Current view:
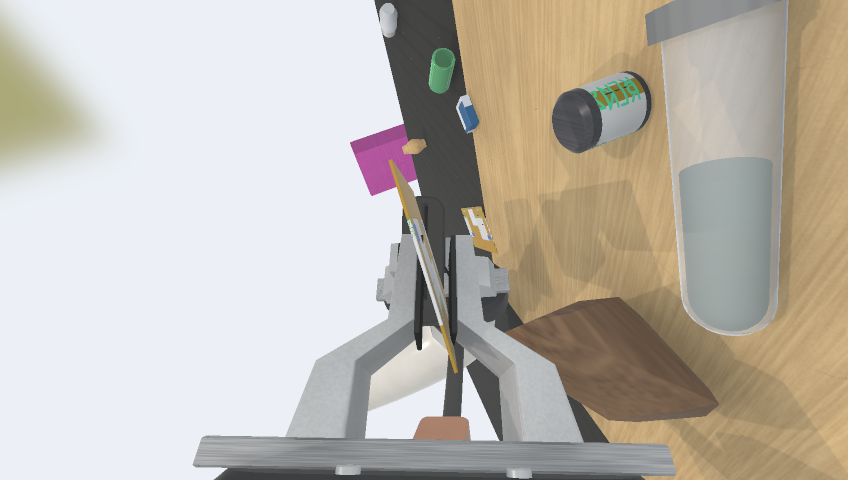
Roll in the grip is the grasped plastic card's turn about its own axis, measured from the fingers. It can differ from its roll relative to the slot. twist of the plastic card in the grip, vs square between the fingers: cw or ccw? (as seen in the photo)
ccw
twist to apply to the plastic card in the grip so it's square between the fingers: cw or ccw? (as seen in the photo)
cw
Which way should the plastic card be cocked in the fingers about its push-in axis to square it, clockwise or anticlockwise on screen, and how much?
clockwise, 18°
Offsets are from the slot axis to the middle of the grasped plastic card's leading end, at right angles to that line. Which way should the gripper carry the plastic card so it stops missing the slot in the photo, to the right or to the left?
It should carry it to the left.
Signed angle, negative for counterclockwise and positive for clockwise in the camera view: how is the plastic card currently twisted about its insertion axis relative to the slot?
-18°
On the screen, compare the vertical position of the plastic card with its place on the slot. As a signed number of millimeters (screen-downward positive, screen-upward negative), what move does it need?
+7 mm
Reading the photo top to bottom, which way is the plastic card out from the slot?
Toward the top
